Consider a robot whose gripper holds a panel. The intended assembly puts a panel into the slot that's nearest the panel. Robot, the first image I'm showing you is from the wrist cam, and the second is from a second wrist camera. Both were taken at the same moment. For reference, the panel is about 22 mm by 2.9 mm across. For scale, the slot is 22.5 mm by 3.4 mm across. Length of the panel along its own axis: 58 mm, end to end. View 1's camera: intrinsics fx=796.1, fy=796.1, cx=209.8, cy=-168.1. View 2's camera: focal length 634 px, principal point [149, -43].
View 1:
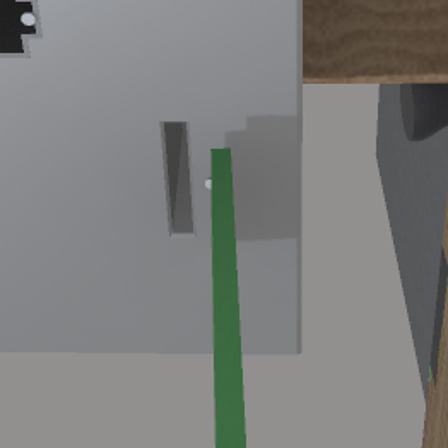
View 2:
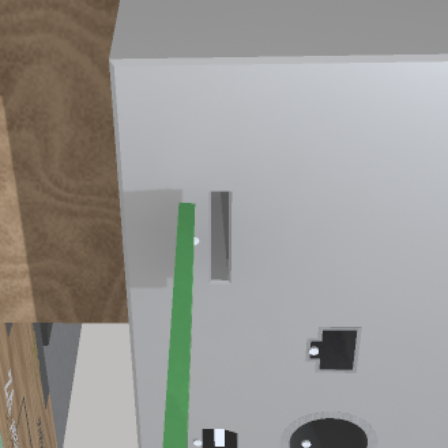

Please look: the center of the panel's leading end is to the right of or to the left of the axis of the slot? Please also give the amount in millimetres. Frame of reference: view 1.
right, 6.6 mm
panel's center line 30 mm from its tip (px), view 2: [178, 417]
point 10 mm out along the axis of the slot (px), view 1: [173, 237]
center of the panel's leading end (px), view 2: [186, 247]
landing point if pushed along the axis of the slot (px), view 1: [221, 188]
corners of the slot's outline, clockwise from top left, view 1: [163, 124], [186, 124], [193, 235], [172, 235]
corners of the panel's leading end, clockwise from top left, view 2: [178, 201], [195, 202], [192, 289], [177, 288]
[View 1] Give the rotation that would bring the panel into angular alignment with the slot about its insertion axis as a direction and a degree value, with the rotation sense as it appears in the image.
anticlockwise 2 deg
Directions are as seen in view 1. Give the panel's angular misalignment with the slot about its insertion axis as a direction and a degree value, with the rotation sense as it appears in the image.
clockwise 2 deg
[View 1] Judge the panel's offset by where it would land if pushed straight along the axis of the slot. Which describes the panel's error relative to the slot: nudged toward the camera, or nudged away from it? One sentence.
It's nudged away from the camera.
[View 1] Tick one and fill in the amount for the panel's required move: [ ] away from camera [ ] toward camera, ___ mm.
Toward camera, 0.8 mm
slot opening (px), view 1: [178, 182]
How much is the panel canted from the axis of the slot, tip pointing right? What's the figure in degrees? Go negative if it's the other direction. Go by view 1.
-3
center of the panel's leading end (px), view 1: [220, 205]
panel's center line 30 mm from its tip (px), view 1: [227, 412]
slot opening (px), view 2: [219, 239]
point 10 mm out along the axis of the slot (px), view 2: [223, 283]
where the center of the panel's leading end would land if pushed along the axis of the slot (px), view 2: [185, 233]
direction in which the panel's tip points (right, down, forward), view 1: [-0.01, -0.36, 0.93]
